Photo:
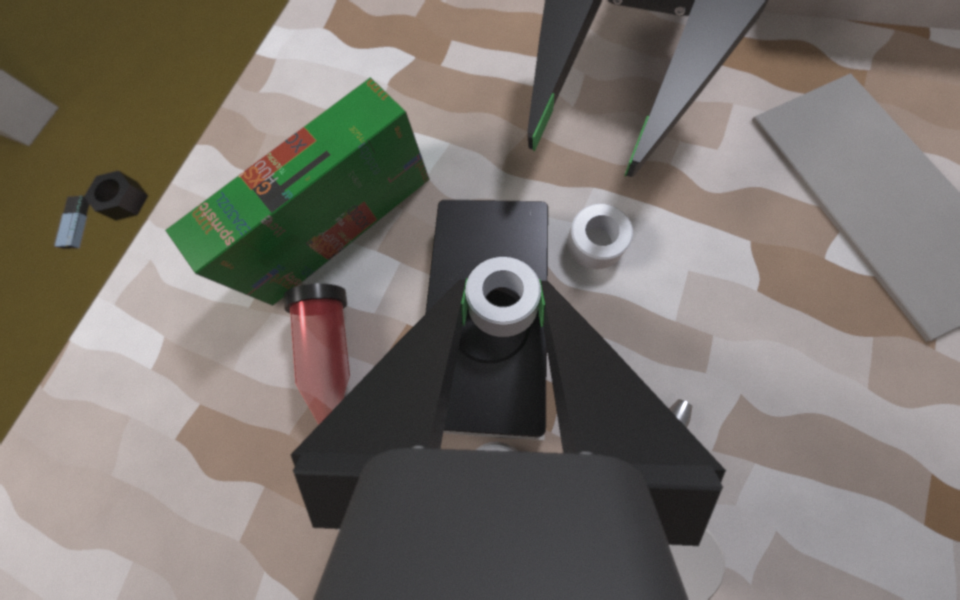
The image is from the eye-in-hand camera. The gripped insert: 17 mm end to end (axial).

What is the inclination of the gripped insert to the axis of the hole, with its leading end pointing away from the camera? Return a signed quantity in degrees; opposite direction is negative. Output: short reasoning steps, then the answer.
If it were straight, the gripped insert would be seen about 18° from end-on
It's seen about 24° from end-on
Its back end leans 24 - 18 = 6° away from the camera, so its leading end points towards the camera
Answer: -6
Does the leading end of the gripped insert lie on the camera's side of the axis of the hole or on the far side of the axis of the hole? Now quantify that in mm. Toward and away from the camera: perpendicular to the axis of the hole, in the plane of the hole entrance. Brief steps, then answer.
Leading end at (502, 303), hole at (489, 322)
Gap along the axis ≈ 8.7 mm
Pushed straight in, it lands at (503, 309)
Its miss has a component of 12.0 px away from the camera
Scale that way ≈ 1.94 px/mm
Offset = 12.0 / 1.94 = 6.2 mm
Answer: Far side, 6.2 mm
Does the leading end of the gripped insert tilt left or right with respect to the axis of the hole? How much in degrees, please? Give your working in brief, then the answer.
Leading end at (502, 303)
10 mm back along its center line: (502, 294)
If it were straight, that would be at (502, 296)
The difference has a component of 0.5 px right
At about 2.22 px/mm, that's 0.5 / 2.22 = 0.2 mm
Its back end leans asin(0.2 / 10) = 1° that way, so its leading end points left
Answer: Left, 1 degree
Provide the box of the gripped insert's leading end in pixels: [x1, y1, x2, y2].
[468, 273, 537, 336]
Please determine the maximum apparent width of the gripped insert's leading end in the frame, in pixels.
69 px
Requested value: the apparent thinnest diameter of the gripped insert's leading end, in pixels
63 px
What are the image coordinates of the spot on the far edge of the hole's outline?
(486, 288)
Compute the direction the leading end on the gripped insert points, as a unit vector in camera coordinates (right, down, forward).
[0.05, 0.42, 0.91]
